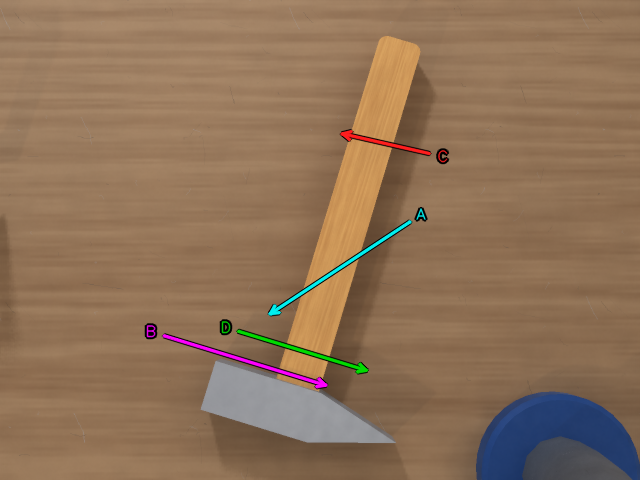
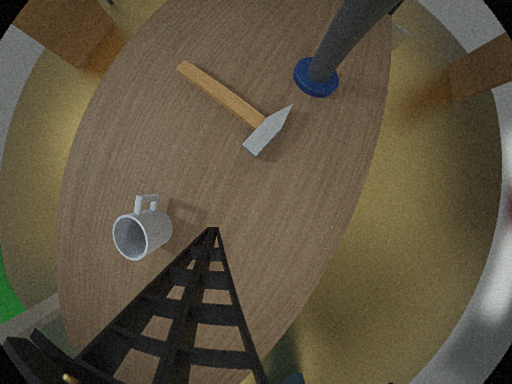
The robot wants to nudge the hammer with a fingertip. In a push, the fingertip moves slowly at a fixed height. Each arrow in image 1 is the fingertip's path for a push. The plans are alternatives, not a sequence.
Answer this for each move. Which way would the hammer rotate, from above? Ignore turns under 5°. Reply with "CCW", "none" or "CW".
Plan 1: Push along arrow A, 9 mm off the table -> CCW
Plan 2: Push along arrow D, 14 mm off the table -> CW
